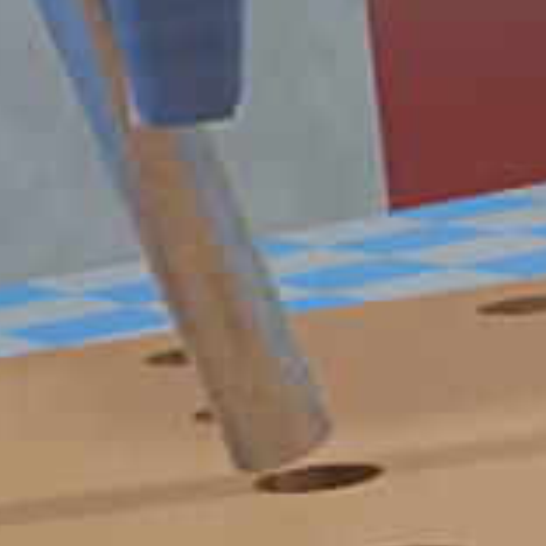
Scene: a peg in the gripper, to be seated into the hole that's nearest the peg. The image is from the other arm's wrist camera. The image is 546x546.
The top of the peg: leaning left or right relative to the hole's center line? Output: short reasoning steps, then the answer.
Bottom at (282, 443)
20 mm back along its center line: (162, 155)
If it were straight, that would be at (243, 117)
The difference has a component of 83.4 px left
At about 16.9 px/mm, that's 83.4 / 16.9 = 4.9 mm
Its top leans asin(4.9 / 20) = 14° that way, so its bottom points right
So: left
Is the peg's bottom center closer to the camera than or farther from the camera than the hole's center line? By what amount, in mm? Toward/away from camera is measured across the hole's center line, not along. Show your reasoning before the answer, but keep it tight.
Bottom at (282, 443), hole at (317, 478)
Gap along the axis ≈ 2.3 mm
Pushed straight in, it lands at (286, 480)
Its miss has a component of 1.0 px farther from the camera
Scale that way ≈ 3.32 px/mm
Offset = 1.0 / 3.32 = 0.3 mm
So: 0.3 mm farther
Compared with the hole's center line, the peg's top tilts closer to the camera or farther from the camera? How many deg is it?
14 degrees closer
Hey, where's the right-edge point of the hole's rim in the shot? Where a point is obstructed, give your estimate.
(382, 470)
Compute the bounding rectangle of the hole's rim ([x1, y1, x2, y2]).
[253, 463, 382, 493]
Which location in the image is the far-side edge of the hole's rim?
(316, 465)
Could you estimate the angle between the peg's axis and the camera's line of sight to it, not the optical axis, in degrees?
66
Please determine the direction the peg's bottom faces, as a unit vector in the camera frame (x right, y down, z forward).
[0.38, 0.83, 0.42]
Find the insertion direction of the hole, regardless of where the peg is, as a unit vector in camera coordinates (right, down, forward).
[0.13, 0.96, 0.23]
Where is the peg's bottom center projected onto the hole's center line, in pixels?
(313, 440)
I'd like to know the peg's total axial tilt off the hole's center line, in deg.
20
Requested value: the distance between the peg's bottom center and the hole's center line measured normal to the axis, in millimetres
1.9
